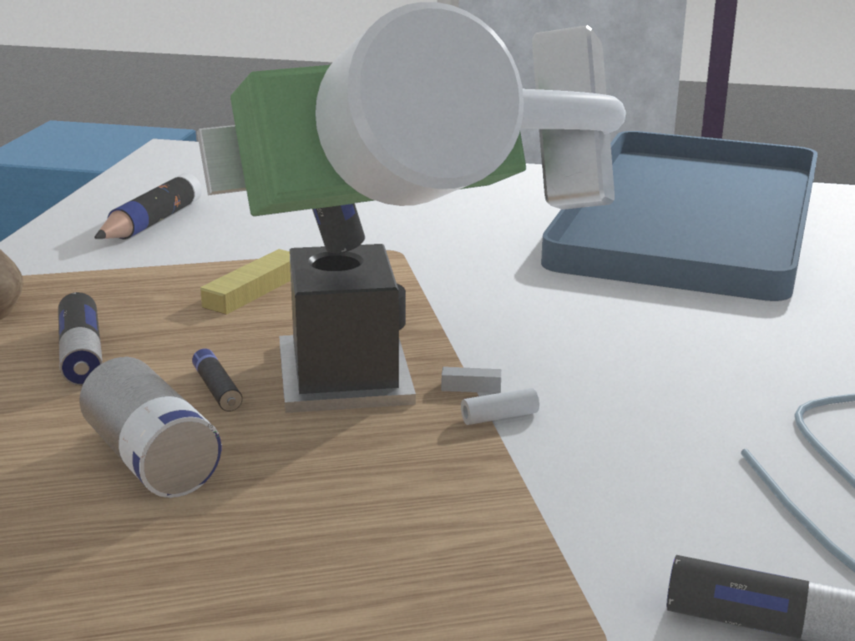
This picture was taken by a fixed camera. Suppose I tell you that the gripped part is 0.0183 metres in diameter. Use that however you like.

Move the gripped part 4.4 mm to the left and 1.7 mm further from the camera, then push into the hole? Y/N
No. Swing the gripped part's upper end 15.0° to the right and 6.2° further from the camera, pivoting on its tip. Then make that move, and guide it straight in.
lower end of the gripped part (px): [345, 242]
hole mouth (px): [335, 260]
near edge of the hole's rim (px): [336, 270]
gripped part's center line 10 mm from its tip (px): [339, 223]
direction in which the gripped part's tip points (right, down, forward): [0.24, 0.82, 0.51]
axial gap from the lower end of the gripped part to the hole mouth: 9.0 mm
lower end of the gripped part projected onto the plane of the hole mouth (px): [345, 262]
